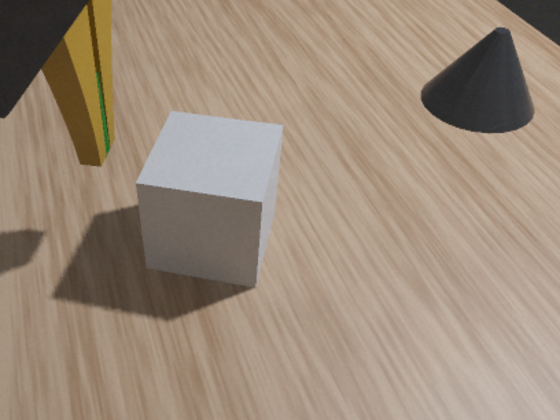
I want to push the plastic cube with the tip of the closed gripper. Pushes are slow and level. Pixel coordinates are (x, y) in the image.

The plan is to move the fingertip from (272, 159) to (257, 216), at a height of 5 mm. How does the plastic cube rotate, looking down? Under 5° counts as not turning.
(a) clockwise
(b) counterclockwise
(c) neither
a
